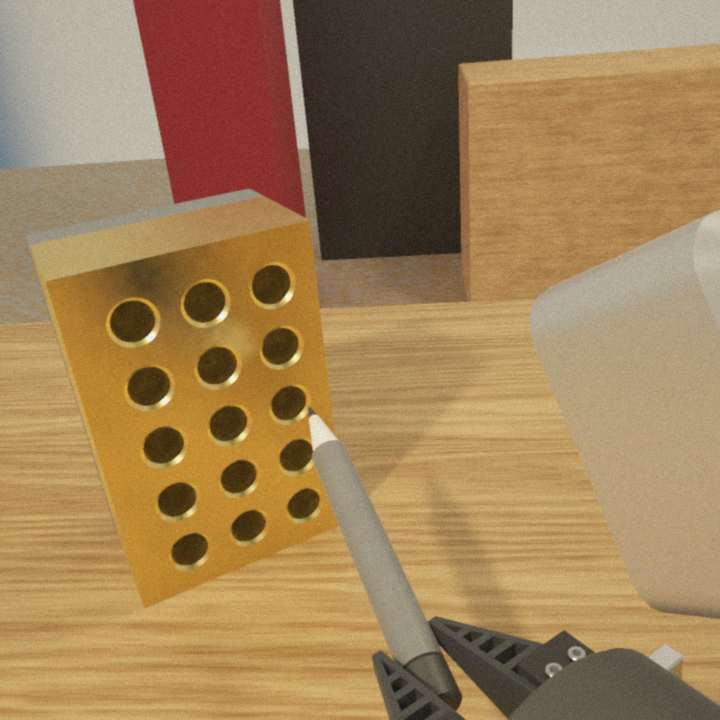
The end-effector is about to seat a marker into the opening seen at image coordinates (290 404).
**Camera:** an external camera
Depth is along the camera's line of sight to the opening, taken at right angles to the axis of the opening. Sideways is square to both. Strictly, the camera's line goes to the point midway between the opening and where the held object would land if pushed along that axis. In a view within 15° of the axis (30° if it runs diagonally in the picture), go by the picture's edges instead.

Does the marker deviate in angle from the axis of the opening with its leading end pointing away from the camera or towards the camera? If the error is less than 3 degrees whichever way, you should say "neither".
towards
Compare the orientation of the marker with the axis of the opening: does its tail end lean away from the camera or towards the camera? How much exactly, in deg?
4 degrees away
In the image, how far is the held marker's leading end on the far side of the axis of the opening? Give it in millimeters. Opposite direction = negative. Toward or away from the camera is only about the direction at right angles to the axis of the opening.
-14
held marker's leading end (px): [309, 408]
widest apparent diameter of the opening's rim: 38 px
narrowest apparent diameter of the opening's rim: 31 px
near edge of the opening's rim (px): [279, 393]
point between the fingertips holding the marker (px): [405, 641]
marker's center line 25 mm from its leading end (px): [327, 449]
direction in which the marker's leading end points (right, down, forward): [-0.32, -0.57, 0.76]
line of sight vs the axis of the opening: 36 degrees
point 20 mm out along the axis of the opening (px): [309, 424]
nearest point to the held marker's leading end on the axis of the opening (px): [319, 435]
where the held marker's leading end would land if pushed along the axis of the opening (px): [280, 379]
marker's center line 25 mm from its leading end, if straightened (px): [337, 436]
